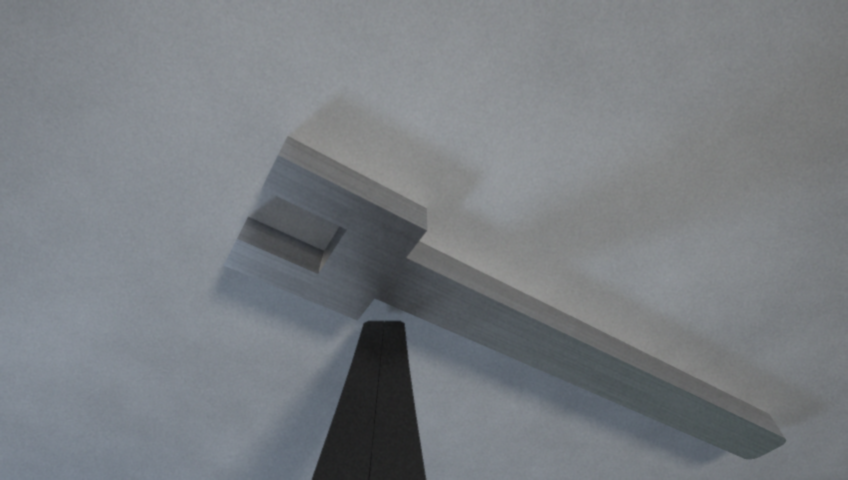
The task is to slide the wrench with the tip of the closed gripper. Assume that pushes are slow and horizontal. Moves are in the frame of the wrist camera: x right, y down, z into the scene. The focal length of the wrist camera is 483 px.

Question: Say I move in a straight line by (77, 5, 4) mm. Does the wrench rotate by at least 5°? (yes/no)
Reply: no
